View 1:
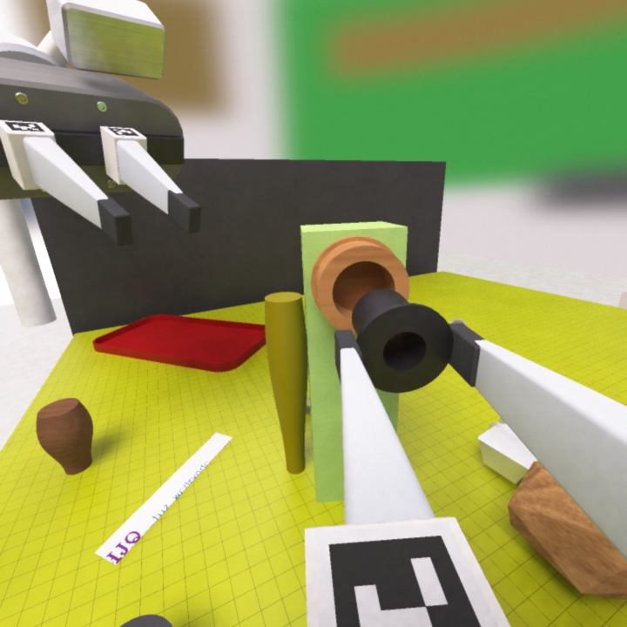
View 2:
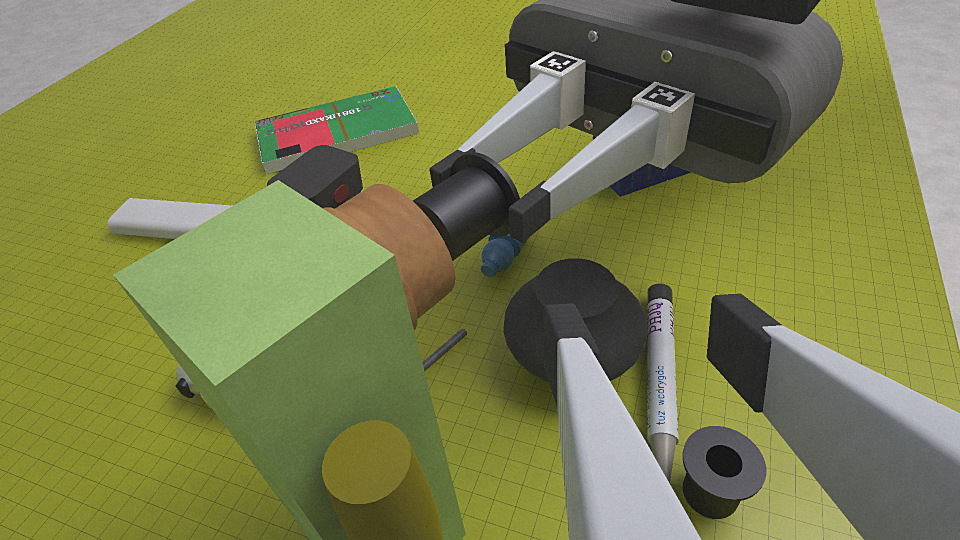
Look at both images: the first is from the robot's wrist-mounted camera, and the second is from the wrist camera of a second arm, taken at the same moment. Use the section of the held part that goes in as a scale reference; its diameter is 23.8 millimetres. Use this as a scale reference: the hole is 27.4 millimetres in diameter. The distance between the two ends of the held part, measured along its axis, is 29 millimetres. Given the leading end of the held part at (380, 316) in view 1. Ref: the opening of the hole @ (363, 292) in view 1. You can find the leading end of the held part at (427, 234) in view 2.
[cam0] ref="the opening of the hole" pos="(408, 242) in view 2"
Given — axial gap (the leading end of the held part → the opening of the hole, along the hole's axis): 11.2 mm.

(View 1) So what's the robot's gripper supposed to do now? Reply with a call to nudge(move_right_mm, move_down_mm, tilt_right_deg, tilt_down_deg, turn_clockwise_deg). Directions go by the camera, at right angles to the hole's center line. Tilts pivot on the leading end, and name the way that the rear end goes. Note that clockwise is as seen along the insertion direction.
nudge(-4.9, -7.0, -1, -4, 0)
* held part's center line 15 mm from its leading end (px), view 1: (391, 332)
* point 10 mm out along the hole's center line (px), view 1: (368, 299)
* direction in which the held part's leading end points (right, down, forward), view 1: [-0.06, -0.38, 0.92]
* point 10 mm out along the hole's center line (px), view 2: (431, 224)
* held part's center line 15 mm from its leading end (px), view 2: (459, 212)
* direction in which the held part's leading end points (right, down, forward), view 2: [-0.67, 0.52, -0.53]
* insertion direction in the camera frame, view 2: [-0.68, 0.56, -0.48]
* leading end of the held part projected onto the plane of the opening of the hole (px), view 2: (402, 253)
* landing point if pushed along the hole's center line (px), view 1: (374, 307)
